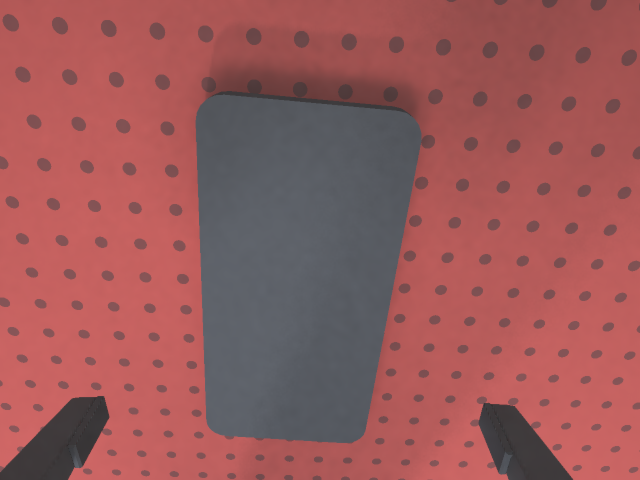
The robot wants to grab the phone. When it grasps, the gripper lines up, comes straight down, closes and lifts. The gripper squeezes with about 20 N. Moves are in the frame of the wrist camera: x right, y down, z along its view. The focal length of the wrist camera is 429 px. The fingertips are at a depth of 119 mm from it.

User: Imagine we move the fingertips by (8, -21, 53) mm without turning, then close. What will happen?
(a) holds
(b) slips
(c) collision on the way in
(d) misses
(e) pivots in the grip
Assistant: a

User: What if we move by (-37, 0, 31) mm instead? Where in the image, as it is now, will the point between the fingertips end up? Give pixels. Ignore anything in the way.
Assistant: (192, 374)

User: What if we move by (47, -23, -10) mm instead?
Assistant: (479, 335)

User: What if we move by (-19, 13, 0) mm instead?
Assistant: (227, 457)

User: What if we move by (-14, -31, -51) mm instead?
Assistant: (187, 340)

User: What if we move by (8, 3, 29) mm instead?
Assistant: (322, 385)

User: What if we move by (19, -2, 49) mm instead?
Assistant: (350, 353)
